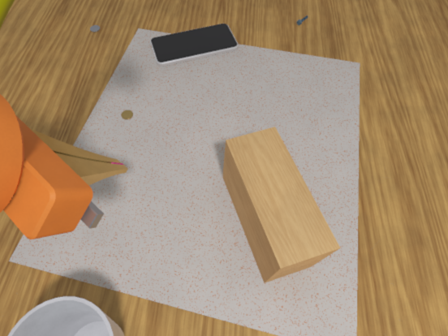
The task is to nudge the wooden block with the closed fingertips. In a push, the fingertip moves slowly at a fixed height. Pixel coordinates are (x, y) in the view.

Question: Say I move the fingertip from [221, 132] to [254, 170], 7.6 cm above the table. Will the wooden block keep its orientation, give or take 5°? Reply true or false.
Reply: true
